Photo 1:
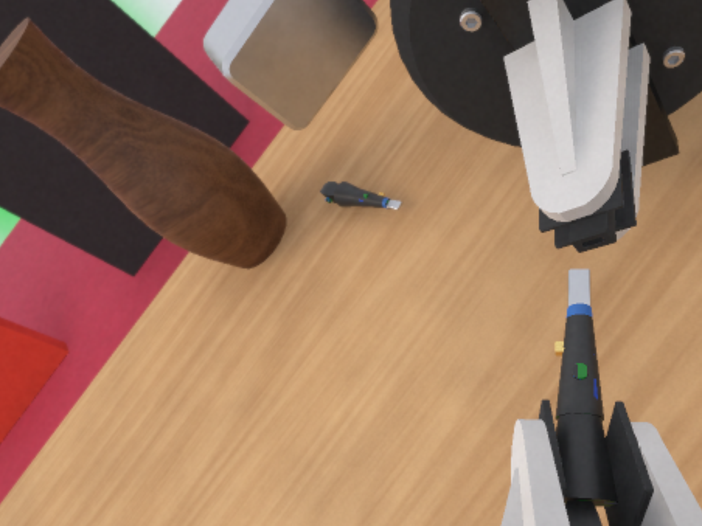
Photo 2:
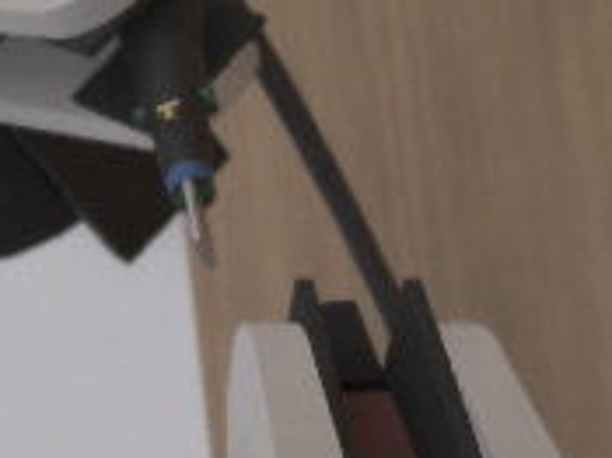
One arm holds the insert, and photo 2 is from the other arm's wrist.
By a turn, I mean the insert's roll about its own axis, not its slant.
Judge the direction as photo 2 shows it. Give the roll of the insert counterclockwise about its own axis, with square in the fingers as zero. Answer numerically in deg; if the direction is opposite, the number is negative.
-11
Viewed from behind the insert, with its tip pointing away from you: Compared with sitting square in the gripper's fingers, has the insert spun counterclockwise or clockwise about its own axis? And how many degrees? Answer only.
Counterclockwise, 11°
